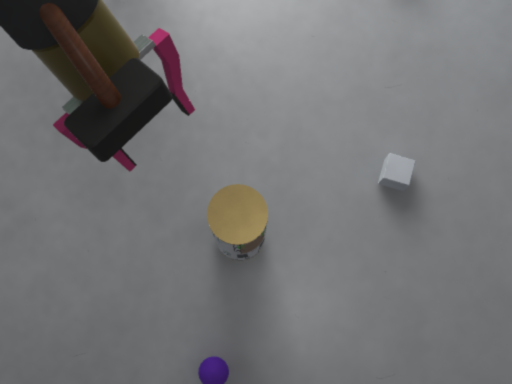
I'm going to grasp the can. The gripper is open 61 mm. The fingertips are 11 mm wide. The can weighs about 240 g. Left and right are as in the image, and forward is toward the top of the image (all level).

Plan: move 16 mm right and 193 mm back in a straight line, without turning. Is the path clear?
Yes.
